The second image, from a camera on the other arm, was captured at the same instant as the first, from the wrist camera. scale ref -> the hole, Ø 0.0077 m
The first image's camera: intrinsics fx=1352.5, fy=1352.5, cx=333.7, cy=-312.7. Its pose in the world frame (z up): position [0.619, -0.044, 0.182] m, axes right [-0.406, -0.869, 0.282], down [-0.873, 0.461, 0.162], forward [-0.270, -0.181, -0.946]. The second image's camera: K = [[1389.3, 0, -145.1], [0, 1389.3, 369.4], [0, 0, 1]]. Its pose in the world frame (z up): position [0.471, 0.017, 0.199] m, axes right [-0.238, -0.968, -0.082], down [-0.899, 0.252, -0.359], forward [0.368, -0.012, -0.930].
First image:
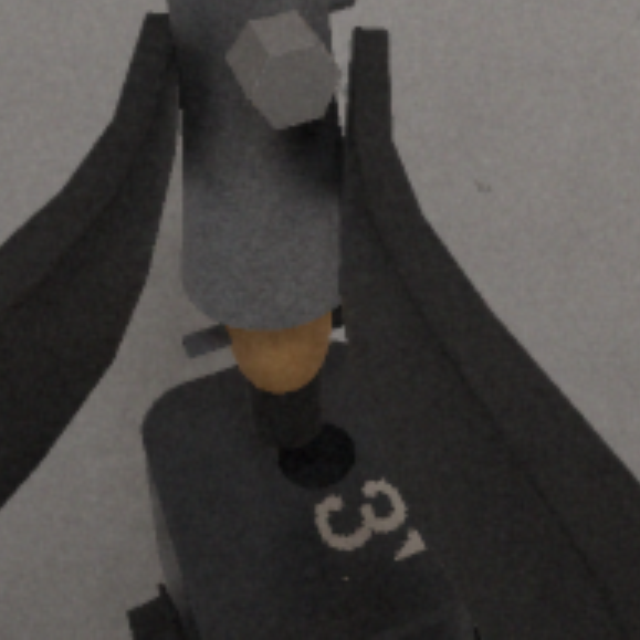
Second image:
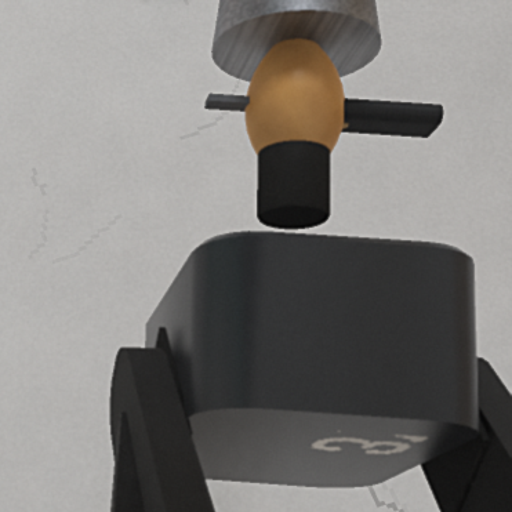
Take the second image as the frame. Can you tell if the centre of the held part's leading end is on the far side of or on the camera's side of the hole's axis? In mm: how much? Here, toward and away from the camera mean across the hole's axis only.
camera's side, 3.0 mm

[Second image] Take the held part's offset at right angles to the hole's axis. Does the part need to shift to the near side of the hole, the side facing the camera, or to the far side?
far

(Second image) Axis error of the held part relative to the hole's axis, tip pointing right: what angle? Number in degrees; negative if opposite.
0
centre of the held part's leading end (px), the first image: [287, 419]
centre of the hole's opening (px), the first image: [316, 454]
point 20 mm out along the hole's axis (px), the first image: [301, 289]
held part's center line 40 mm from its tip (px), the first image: [254, 52]
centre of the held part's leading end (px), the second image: [293, 218]
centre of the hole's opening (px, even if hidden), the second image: [318, 302]
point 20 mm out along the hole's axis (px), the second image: [318, 117]
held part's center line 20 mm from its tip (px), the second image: [295, 35]
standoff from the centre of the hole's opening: 7.9 mm
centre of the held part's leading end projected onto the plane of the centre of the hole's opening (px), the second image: [292, 293]
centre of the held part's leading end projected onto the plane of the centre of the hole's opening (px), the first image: [294, 484]

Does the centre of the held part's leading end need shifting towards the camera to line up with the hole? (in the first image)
no
